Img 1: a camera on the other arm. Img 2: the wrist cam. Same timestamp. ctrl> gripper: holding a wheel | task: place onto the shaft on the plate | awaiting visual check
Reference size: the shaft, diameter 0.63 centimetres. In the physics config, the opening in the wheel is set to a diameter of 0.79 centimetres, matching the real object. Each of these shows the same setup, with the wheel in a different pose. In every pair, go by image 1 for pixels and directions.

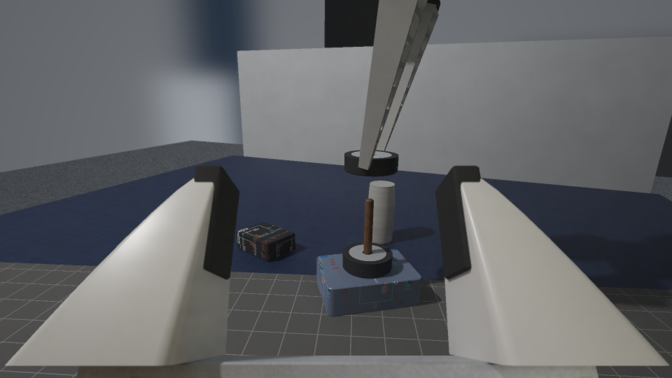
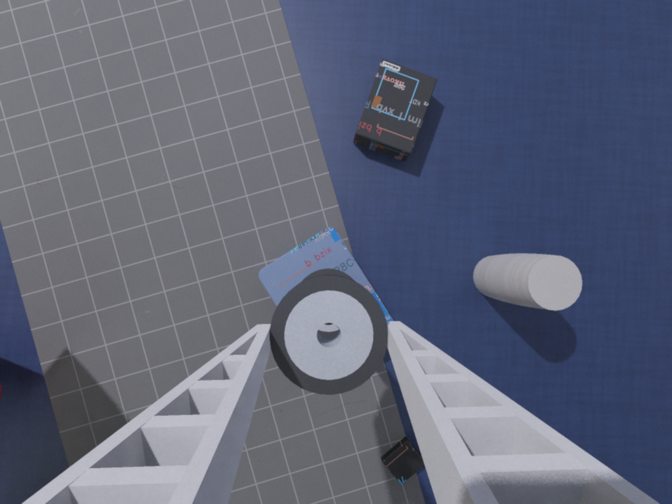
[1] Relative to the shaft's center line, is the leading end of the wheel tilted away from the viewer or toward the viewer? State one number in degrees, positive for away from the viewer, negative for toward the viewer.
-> 0

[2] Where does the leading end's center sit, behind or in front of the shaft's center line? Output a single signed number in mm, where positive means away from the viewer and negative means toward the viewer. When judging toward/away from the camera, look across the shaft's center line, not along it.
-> 0.0

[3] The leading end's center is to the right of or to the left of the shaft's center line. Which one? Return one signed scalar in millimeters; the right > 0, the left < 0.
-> 0.0
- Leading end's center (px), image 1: (370, 170)
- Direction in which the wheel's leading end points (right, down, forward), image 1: [-0.01, 0.96, 0.28]
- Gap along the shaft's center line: 21.5 mm

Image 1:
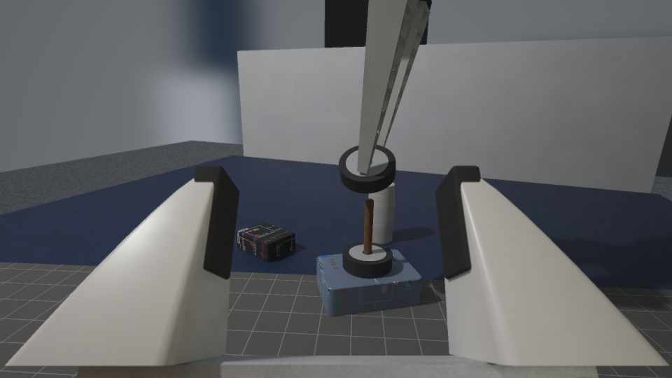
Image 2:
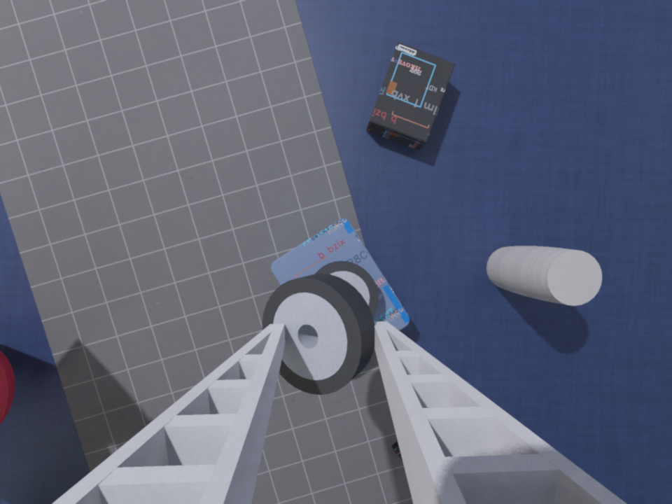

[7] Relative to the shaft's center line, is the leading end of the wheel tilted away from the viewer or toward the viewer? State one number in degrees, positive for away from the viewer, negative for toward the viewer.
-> 30

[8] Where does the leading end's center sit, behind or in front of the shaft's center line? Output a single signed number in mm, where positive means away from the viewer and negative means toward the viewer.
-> -8.2

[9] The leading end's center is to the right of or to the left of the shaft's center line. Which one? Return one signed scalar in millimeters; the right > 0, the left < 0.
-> -2.0
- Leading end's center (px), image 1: (367, 174)
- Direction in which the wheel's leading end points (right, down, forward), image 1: [0.12, 0.69, 0.71]
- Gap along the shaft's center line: 20.5 mm

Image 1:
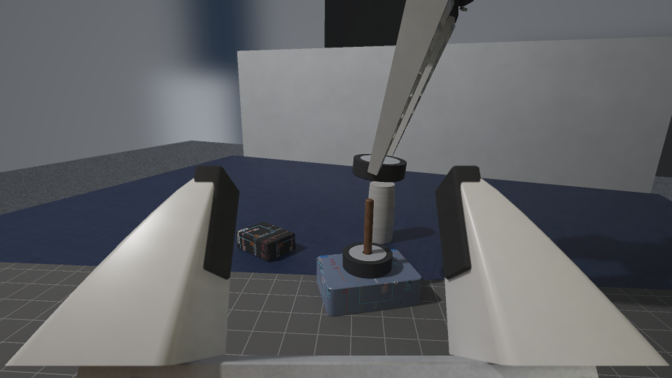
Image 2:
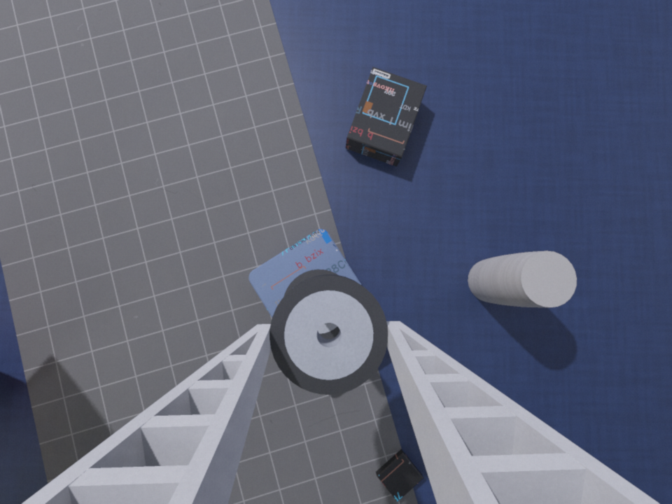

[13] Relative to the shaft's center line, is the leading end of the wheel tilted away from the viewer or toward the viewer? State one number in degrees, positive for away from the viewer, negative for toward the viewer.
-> 1

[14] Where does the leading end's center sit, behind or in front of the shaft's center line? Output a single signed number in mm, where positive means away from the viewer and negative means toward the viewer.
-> 4.1

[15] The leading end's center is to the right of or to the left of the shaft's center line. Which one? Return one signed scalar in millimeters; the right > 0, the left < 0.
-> 5.5
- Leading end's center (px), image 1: (378, 175)
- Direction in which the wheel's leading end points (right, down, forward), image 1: [-0.08, 0.95, 0.30]
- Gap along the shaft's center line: 17.4 mm

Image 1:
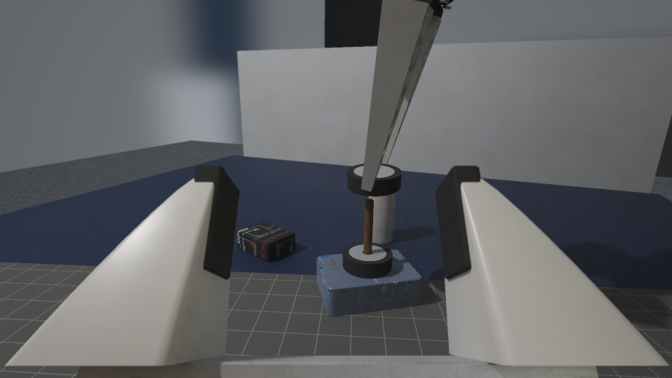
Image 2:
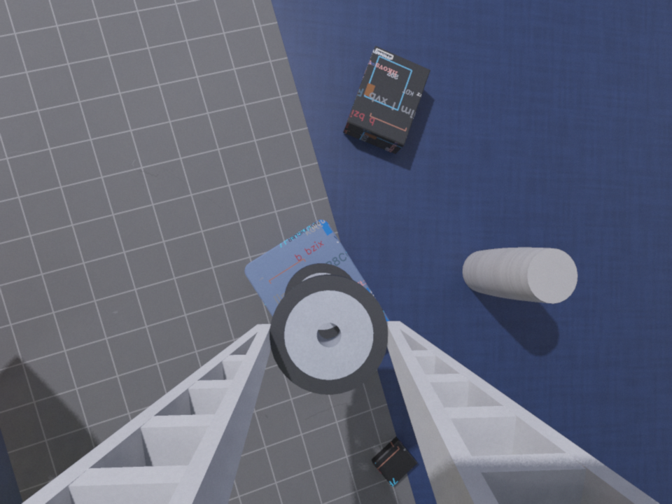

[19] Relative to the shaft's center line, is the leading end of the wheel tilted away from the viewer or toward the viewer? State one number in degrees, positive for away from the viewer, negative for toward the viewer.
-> 6

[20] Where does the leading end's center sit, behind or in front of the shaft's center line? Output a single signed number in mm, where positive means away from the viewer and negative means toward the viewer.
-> -3.2

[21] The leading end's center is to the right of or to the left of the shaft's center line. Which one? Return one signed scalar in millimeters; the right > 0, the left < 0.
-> 2.6
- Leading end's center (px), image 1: (373, 186)
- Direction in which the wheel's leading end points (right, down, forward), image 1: [0.02, 0.93, 0.37]
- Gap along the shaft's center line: 10.6 mm

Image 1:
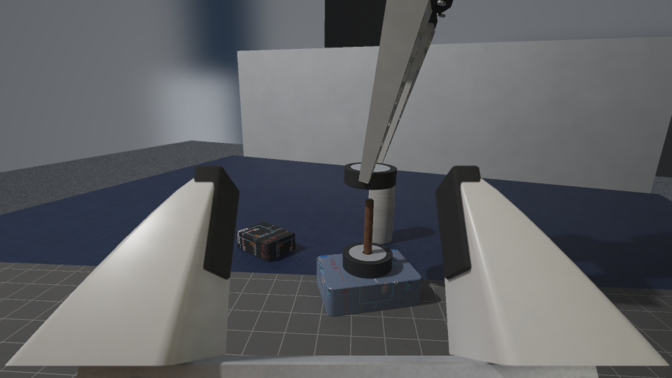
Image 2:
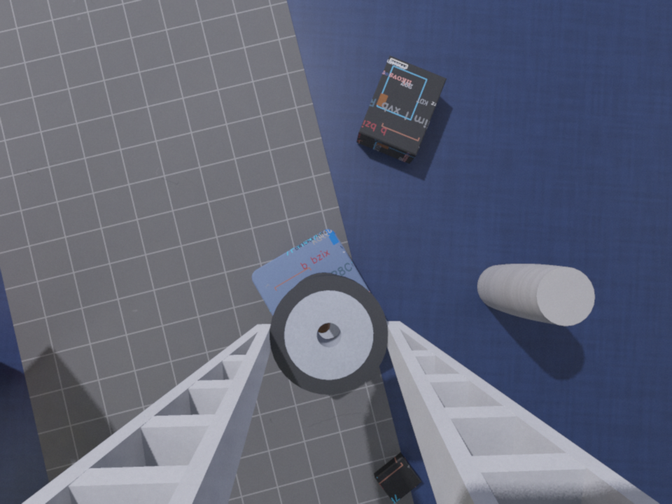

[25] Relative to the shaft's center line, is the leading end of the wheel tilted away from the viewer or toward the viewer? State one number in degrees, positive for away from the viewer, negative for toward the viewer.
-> 0

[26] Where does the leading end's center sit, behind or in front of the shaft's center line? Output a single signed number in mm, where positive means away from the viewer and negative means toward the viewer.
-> 2.8

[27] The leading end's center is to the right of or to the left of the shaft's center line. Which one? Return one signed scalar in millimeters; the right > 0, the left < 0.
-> -0.5
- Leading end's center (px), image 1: (369, 183)
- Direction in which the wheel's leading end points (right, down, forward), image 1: [-0.02, 0.96, 0.28]
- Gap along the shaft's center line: 11.5 mm
